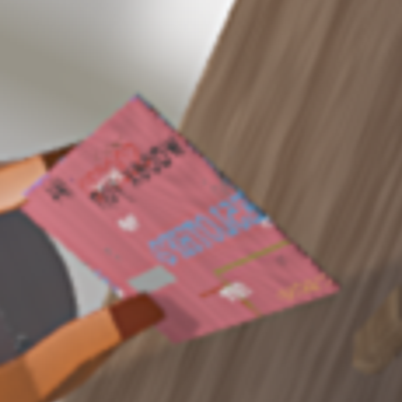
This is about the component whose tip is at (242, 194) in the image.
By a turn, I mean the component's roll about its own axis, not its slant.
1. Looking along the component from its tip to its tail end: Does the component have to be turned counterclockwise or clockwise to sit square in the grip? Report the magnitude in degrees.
Clockwise, 25 deg
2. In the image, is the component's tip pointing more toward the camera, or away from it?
Toward
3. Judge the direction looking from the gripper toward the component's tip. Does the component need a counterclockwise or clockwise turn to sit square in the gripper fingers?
Counterclockwise
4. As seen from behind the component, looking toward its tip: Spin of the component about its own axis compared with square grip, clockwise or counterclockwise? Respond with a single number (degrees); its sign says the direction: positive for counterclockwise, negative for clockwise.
-25
